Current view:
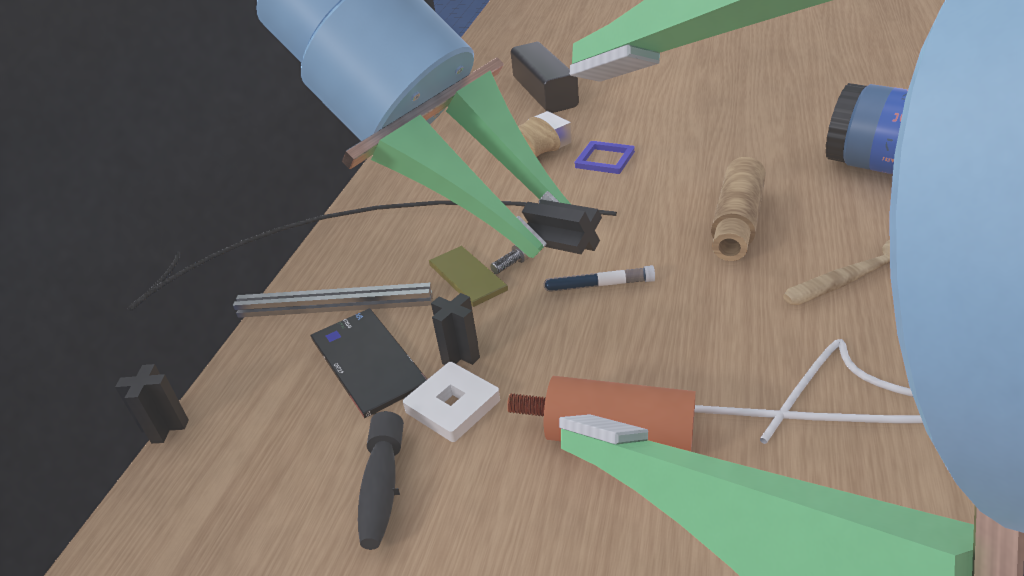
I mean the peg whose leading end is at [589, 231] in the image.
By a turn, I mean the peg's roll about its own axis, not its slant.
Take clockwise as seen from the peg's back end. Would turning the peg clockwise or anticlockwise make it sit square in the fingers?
anticlockwise
